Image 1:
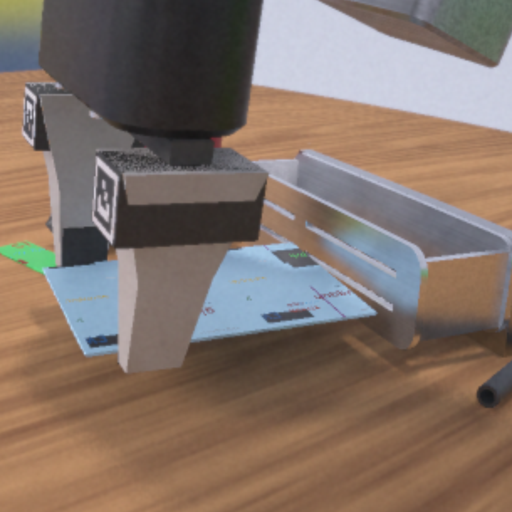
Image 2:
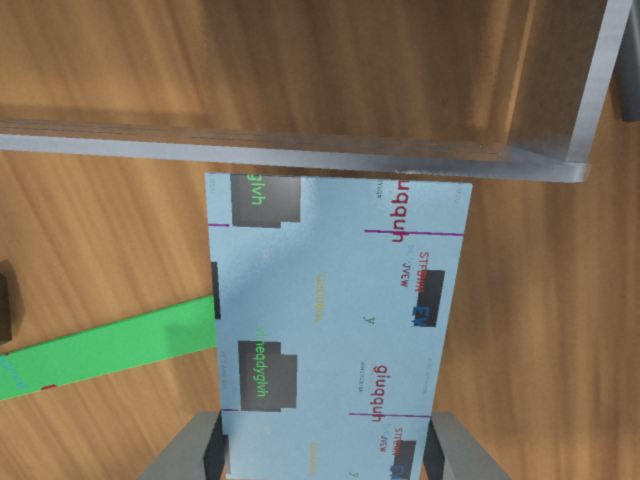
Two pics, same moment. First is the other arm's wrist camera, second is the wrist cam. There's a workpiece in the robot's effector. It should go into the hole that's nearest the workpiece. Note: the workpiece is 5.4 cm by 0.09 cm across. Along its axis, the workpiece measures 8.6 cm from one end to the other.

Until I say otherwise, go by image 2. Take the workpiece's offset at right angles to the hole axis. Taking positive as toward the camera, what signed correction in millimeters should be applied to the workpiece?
-1.4 mm
